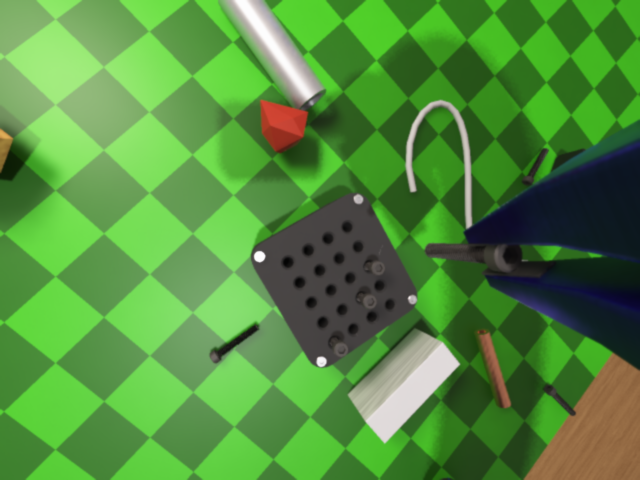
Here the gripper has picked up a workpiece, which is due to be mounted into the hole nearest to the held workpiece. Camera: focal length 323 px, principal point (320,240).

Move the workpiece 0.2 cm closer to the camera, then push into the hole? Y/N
No. That move goes the wrong way. Shift the workpiece 0.2 cm farther from the camera. Then slide it straight in.
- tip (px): (430,250)
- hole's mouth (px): (359,247)
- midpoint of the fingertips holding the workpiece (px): (482,253)
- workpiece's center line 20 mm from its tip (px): (472,253)
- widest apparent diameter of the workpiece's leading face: 15 px
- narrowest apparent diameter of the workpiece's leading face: 13 px
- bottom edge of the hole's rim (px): (358,252)
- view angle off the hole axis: 20°
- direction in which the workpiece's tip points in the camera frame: [-0.22, -0.01, 0.97]
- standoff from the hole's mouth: 7.5 cm
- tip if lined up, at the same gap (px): (436,250)
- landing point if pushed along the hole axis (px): (355,247)
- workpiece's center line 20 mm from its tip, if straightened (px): (472,251)
